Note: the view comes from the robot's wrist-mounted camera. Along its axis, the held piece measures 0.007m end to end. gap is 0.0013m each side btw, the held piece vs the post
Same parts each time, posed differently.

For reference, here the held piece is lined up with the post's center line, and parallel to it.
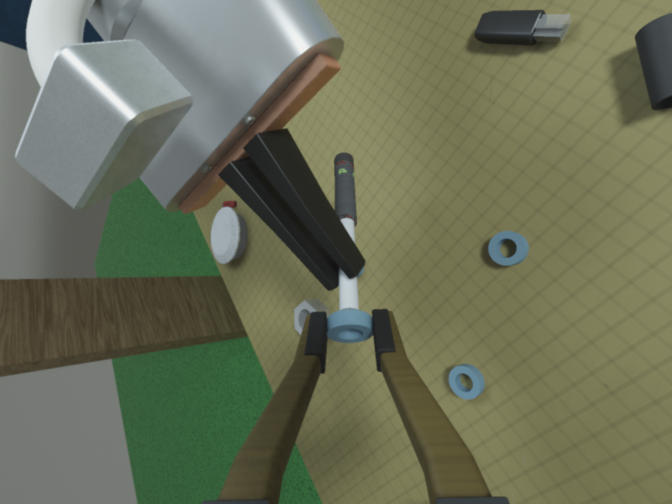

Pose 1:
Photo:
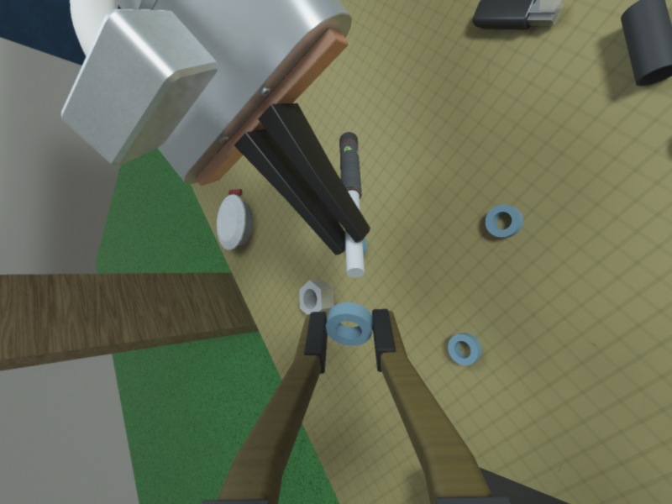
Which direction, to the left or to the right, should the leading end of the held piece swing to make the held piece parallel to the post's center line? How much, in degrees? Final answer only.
Left, 8 degrees
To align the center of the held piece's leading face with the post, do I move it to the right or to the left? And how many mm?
Right, 3 mm
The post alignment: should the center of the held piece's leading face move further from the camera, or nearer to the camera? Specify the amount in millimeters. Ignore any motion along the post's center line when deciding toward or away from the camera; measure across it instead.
0 mm
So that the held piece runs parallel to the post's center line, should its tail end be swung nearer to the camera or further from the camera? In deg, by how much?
Further, 18 degrees
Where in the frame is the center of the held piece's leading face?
(350, 318)
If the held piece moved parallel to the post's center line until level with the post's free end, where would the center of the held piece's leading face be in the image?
(348, 273)
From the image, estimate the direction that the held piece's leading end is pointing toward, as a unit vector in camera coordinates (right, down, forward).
[0.15, -0.58, 0.80]

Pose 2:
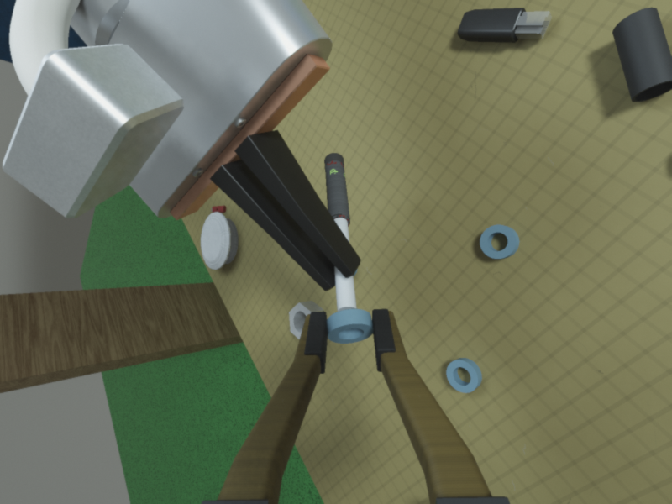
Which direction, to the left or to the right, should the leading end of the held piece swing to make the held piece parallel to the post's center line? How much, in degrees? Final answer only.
Right, 3 degrees
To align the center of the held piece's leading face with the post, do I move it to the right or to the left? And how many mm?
0 mm
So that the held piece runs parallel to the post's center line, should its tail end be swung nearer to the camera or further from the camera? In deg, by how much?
0 degrees
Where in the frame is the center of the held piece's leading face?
(348, 319)
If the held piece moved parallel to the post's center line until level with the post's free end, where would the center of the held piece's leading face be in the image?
(347, 311)
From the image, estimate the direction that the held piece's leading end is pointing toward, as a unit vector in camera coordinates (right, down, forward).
[-0.12, -0.79, 0.60]

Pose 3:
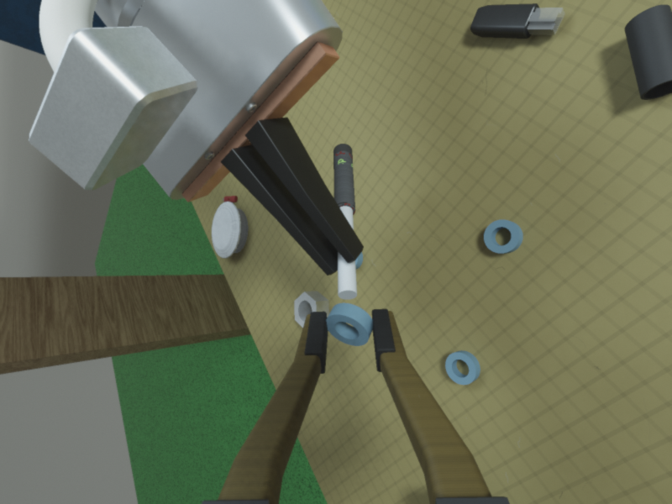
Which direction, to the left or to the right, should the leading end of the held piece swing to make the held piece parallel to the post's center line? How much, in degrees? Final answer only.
Left, 23 degrees
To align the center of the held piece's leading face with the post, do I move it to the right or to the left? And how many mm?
Left, 2 mm
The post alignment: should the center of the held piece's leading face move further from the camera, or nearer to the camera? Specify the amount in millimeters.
0 mm
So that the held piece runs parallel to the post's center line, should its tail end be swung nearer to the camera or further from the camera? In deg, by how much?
Further, 13 degrees
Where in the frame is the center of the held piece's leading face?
(352, 318)
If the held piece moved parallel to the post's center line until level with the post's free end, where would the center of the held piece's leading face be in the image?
(351, 295)
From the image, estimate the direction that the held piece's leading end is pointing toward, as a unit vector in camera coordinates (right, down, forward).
[0.39, -0.61, 0.68]

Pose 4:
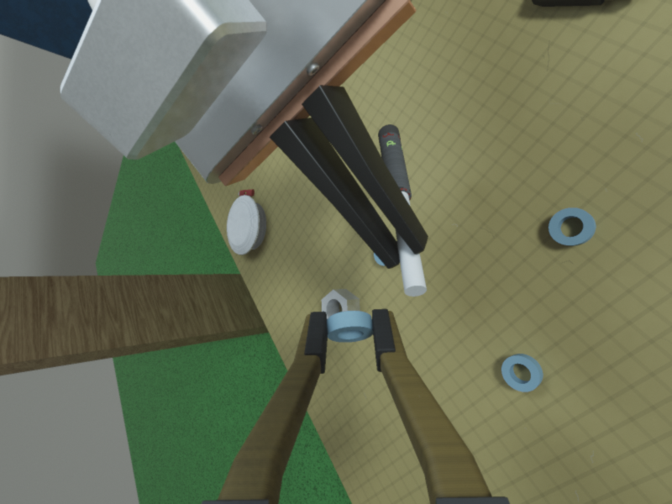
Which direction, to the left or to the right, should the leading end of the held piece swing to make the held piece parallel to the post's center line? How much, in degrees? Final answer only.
Right, 3 degrees
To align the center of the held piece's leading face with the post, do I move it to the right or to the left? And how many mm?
Right, 30 mm
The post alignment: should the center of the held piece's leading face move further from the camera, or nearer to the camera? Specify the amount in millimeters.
Nearer, 16 mm
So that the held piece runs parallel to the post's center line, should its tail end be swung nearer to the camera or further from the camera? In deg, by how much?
Nearer, 4 degrees
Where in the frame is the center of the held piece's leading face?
(349, 319)
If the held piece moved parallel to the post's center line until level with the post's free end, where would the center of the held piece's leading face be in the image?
(348, 313)
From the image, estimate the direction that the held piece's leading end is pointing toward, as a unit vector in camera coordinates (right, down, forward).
[-0.07, -0.84, 0.55]

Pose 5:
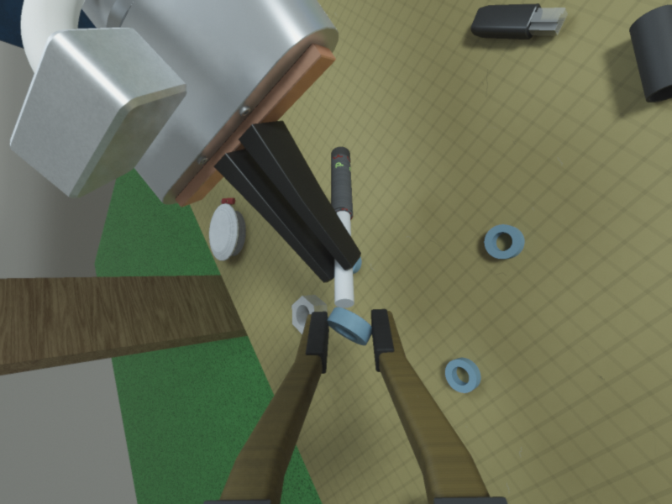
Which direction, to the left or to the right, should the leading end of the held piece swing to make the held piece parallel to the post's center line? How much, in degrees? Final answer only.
Left, 31 degrees
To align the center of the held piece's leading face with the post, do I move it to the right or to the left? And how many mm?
Left, 4 mm
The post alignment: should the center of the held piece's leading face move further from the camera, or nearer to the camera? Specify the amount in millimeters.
Nearer, 2 mm
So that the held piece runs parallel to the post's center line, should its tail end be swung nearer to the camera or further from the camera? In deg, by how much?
Nearer, 9 degrees
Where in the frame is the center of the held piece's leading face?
(353, 319)
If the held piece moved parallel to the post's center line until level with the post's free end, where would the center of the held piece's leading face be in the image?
(353, 305)
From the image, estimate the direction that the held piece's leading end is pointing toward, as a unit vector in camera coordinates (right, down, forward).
[0.50, -0.78, 0.37]

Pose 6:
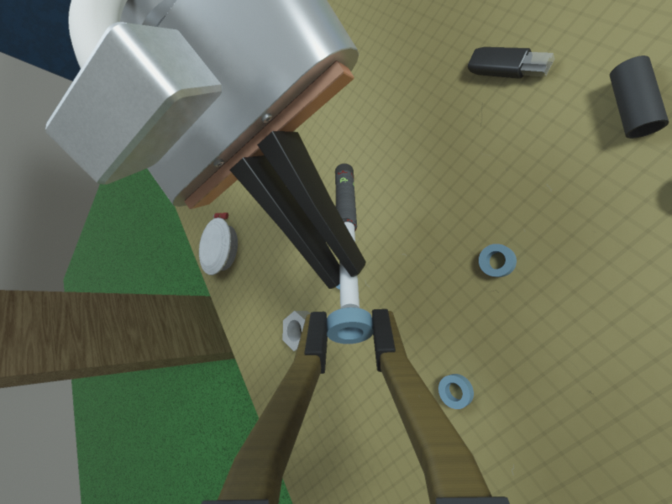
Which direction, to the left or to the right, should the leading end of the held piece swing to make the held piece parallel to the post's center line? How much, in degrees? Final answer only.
Right, 2 degrees
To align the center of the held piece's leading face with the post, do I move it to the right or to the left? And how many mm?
Right, 1 mm
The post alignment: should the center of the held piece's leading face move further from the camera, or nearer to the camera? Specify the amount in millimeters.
Further, 2 mm
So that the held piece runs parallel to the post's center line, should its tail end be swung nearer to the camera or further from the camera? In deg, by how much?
0 degrees
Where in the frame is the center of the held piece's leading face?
(349, 319)
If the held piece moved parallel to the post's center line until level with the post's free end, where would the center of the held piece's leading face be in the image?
(348, 306)
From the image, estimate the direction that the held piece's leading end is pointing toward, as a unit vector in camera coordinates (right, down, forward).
[-0.04, -0.75, 0.66]

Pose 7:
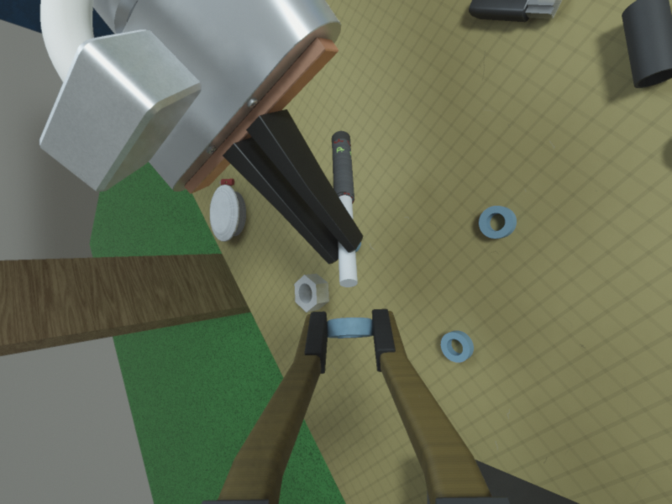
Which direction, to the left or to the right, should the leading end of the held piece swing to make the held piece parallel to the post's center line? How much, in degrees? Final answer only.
Left, 1 degree
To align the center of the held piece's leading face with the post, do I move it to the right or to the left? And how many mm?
0 mm
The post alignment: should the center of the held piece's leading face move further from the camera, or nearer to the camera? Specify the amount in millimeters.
Further, 5 mm
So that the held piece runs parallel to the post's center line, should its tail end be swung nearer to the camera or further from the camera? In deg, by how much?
Nearer, 14 degrees
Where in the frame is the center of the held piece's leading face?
(349, 320)
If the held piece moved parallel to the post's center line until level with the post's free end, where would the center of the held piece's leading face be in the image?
(347, 278)
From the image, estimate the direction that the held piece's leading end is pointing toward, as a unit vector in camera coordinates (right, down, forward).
[-0.03, -0.95, 0.31]
